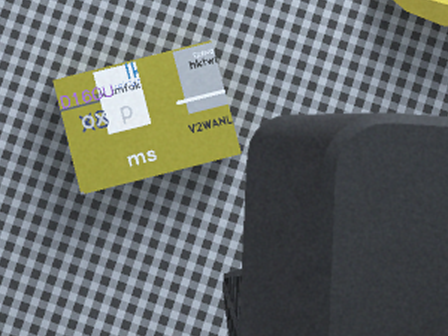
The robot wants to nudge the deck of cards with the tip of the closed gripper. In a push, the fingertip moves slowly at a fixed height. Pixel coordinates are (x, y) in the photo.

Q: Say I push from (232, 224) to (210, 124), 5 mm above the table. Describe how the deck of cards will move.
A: It slides, and turns counterclockwise by about 20° (seen from above).
